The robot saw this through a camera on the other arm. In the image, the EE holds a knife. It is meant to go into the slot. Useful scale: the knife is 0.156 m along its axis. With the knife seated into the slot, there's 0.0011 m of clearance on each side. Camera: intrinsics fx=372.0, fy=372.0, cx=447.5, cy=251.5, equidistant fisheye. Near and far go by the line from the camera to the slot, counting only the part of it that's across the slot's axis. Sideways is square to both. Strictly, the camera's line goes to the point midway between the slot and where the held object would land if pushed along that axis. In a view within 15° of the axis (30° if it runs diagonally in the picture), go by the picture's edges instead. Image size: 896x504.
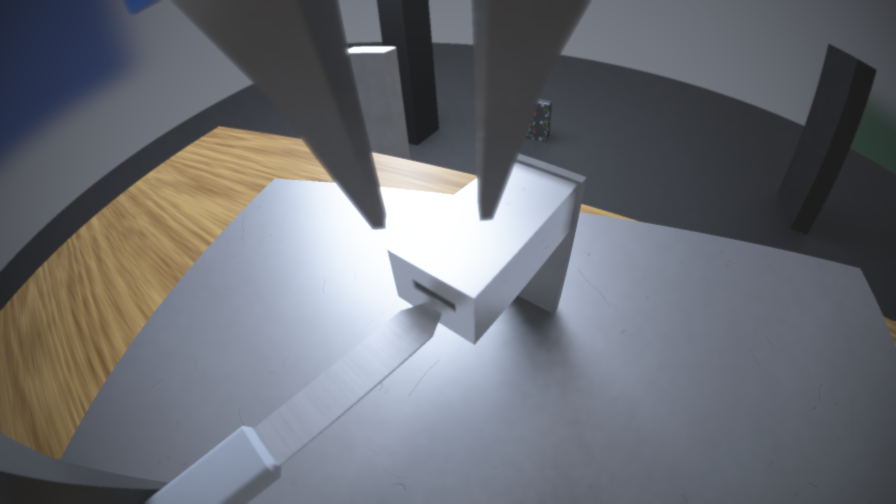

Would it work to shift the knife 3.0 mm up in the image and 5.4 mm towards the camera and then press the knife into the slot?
Not yet. Swing the knife's back end 3° down in the image and 2° towards the camera, pivoting on its leading end. Then make that move, and slide it straight in.
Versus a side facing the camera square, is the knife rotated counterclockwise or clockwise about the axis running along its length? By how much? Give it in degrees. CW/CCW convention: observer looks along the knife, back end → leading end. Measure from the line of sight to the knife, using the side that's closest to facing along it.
counterclockwise, 31°
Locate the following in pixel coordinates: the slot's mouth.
x=433, y=295
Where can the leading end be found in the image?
x=433, y=308
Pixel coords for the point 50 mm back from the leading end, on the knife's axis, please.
x=312, y=409
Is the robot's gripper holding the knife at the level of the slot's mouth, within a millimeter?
yes
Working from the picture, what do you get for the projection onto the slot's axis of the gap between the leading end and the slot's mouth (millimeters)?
0.4 mm
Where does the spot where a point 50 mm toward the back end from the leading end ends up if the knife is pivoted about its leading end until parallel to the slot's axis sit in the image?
x=319, y=417
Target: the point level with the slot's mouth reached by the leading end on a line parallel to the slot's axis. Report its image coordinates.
x=434, y=307
